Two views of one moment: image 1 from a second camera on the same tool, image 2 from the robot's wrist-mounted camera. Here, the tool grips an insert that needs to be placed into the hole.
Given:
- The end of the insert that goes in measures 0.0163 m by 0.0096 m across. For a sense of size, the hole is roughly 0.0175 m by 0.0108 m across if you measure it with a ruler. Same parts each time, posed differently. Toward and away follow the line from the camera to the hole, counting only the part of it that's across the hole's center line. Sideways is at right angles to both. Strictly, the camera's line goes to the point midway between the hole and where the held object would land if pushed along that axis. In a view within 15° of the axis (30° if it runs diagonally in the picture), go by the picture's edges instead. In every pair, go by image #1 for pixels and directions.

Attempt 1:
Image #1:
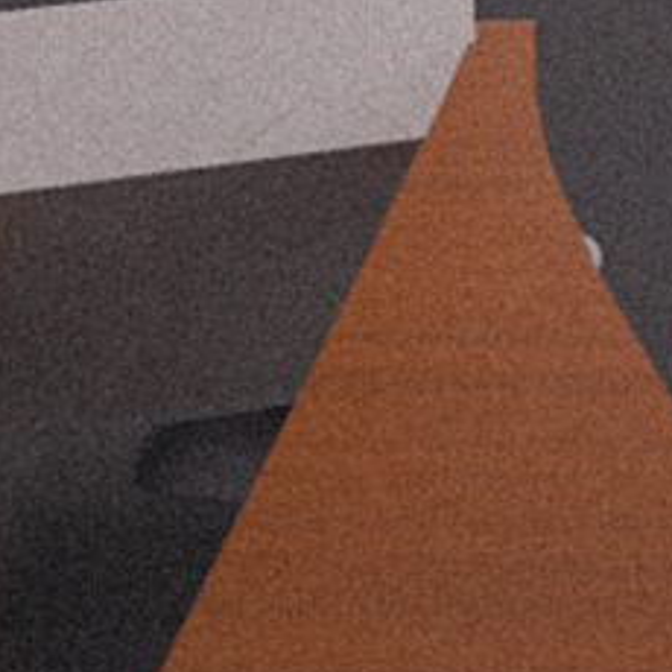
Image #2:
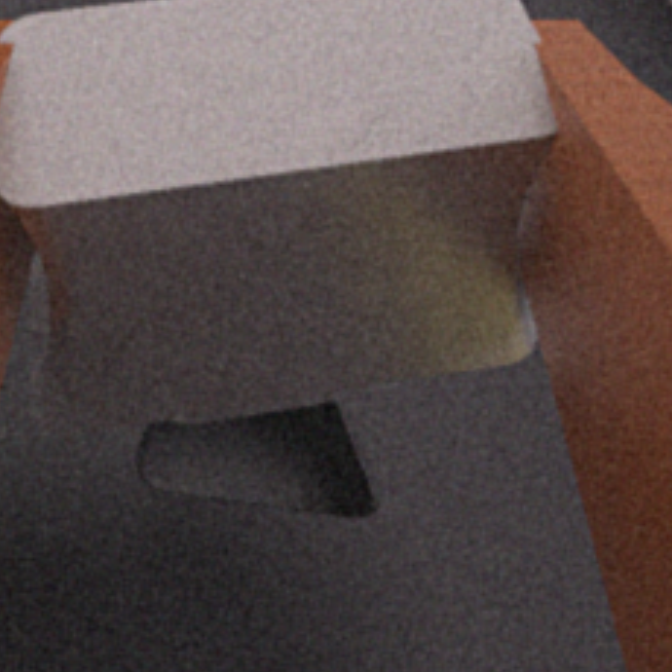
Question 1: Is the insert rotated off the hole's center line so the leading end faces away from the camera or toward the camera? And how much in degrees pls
away, 5°
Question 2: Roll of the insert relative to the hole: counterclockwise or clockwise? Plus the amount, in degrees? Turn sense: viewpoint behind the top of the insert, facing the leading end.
counterclockwise, 9°
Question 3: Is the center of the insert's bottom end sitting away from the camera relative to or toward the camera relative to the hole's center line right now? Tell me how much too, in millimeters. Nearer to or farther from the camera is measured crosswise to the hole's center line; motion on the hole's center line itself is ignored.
toward, 1 mm
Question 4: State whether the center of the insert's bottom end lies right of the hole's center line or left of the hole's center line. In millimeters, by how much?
left, 1 mm
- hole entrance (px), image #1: [272, 428]

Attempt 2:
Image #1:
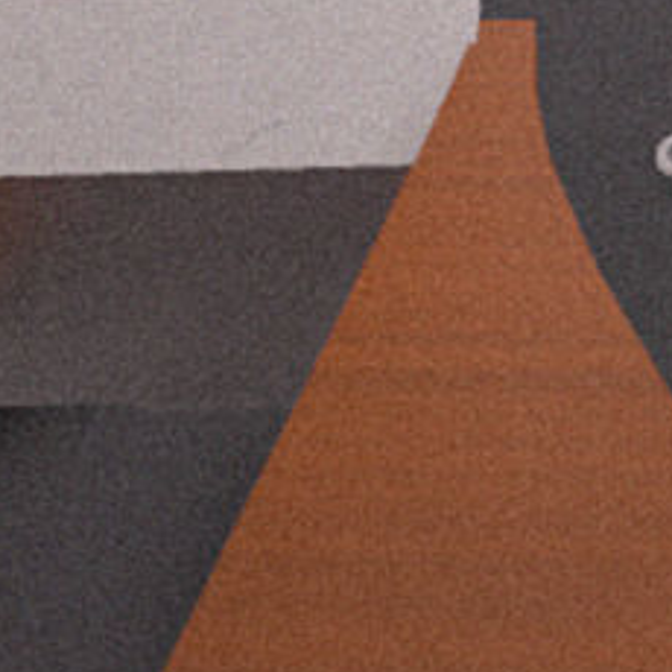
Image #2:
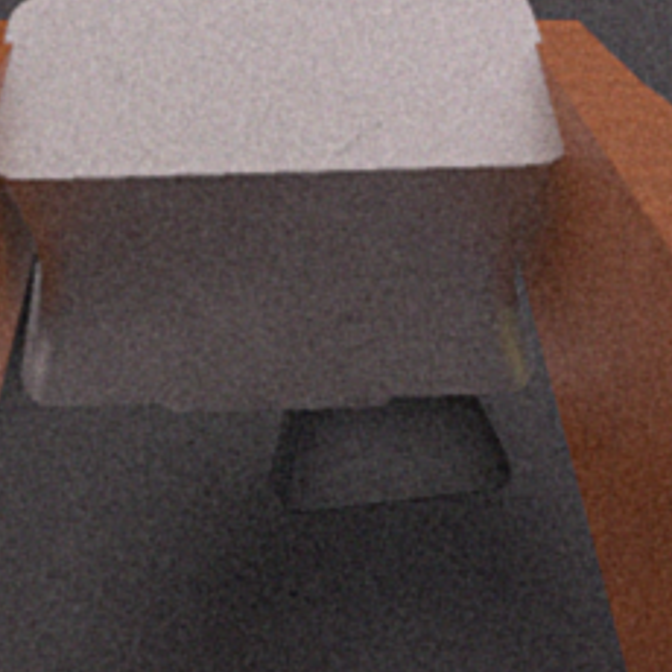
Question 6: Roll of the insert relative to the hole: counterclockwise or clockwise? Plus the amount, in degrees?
0°
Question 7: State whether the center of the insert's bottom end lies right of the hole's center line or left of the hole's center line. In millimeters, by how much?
left, 6 mm
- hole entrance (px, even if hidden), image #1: [401, 420]

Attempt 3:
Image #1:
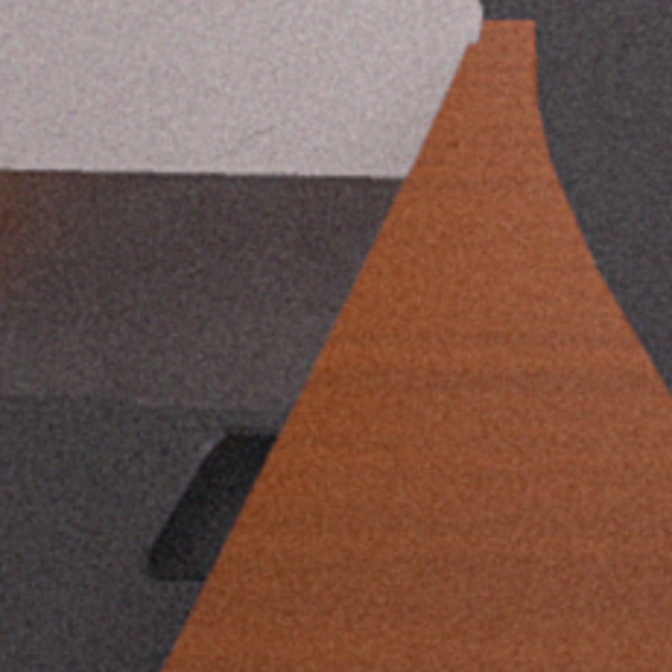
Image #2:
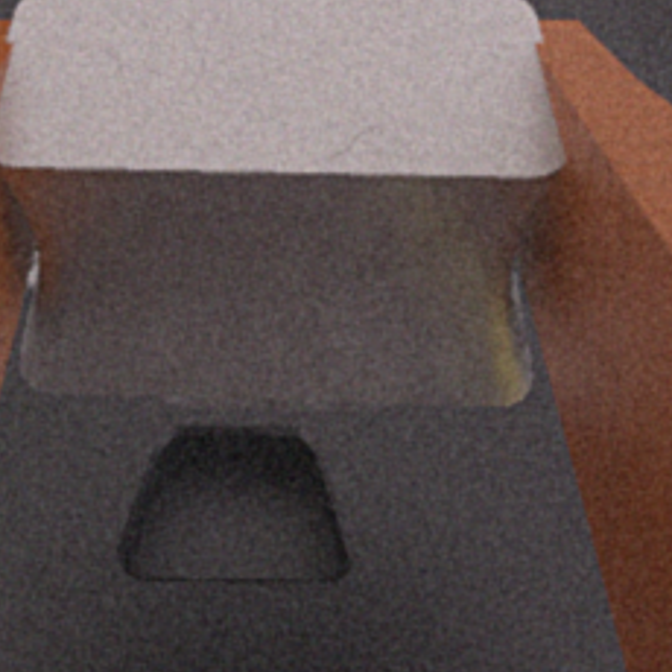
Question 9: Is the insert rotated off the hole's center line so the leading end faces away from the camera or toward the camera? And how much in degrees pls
0°
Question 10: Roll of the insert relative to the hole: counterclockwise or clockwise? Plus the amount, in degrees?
clockwise, 1°
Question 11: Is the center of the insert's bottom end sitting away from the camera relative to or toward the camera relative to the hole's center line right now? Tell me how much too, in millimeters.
toward, 2 mm
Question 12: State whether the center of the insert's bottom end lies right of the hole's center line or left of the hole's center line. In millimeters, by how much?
right, 3 mm
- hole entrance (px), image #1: [271, 499]

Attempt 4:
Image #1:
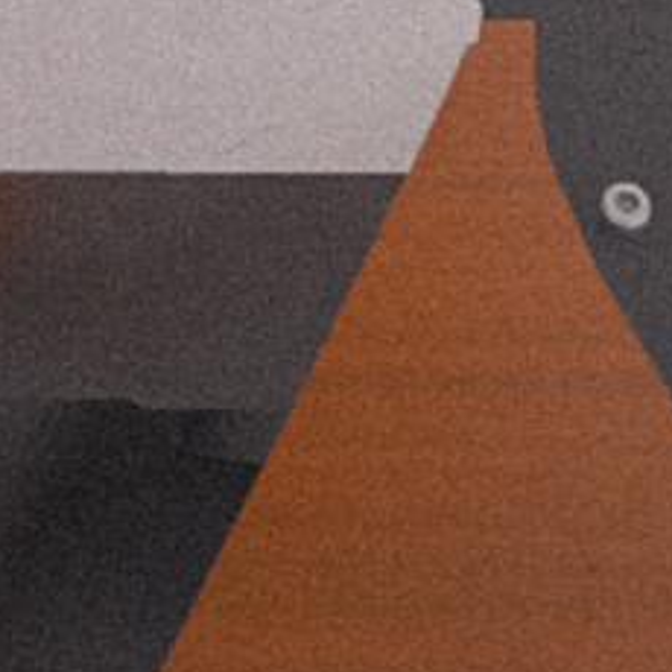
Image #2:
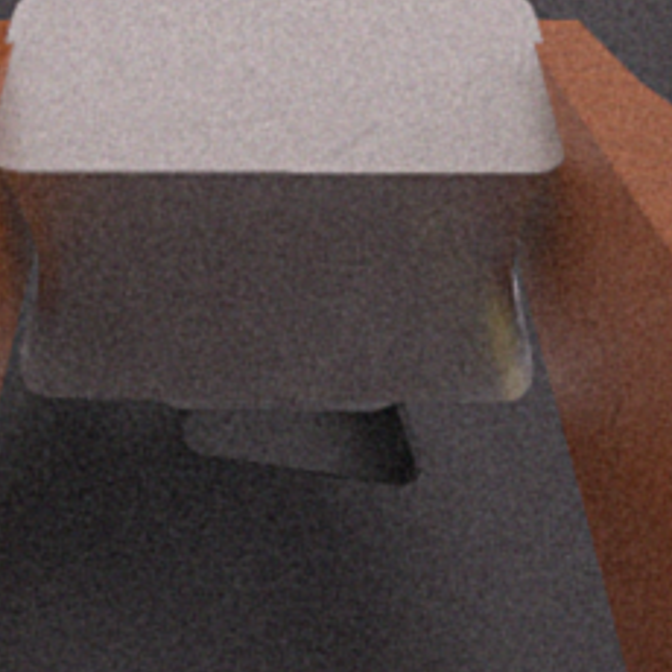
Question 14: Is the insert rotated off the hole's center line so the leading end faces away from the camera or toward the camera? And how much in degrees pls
toward, 3°
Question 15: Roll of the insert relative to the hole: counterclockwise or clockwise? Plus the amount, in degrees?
counterclockwise, 2°
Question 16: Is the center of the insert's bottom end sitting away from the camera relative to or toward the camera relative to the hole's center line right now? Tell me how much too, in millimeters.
toward, 1 mm
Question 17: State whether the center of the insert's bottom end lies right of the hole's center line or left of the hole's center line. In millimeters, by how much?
left, 3 mm
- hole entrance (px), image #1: [313, 390]
